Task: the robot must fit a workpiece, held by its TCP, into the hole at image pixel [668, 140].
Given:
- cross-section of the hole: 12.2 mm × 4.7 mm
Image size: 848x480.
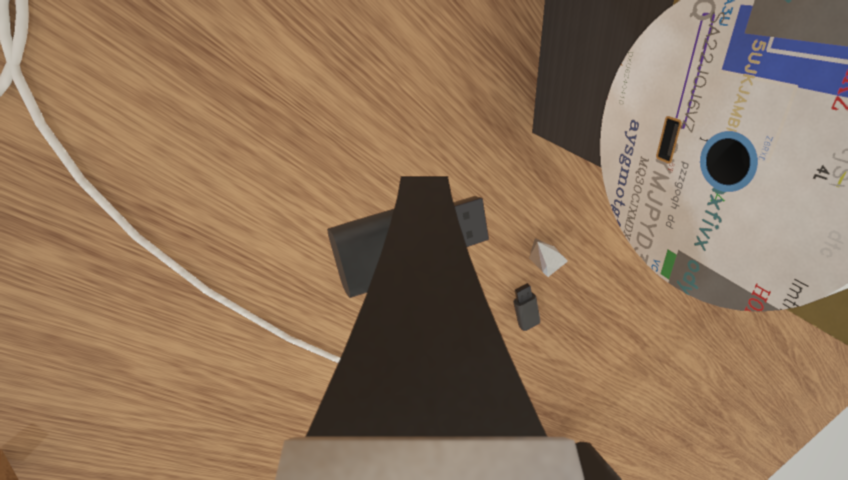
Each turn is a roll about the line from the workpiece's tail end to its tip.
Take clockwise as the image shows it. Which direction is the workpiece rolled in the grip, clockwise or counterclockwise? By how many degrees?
23 degrees counterclockwise
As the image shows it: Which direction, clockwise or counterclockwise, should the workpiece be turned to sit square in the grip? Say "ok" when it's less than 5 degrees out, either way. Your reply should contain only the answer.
Clockwise
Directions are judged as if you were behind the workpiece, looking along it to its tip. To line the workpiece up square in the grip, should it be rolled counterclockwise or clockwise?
Clockwise
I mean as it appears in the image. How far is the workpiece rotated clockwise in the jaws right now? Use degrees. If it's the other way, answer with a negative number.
-23
